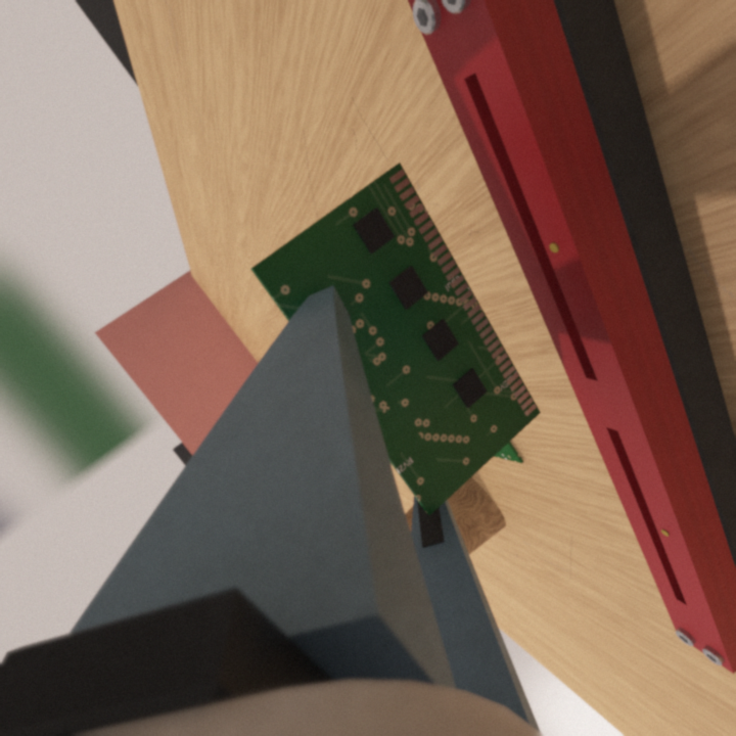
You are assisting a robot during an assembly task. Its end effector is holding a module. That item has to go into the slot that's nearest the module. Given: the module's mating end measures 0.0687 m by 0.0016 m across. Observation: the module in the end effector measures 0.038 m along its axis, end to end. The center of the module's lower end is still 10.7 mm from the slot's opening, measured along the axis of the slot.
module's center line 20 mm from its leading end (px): (411, 352)
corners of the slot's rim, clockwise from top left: (464, 78), (475, 72), (598, 381), (586, 378)
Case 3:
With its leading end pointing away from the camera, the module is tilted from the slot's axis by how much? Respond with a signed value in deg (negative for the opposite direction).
-1
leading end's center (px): (475, 299)
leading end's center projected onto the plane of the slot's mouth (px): (508, 273)
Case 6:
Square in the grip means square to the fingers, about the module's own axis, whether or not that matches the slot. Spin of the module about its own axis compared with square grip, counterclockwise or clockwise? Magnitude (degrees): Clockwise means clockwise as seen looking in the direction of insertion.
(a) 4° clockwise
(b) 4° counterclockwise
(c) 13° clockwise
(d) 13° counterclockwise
d
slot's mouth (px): (538, 247)
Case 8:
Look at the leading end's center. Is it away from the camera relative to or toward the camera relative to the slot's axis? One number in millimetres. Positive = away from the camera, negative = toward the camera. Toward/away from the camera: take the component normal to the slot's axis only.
14.7
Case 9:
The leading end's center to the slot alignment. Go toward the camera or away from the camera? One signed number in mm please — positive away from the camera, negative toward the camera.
-14.7
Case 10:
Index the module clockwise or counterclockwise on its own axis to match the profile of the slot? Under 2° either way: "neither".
clockwise
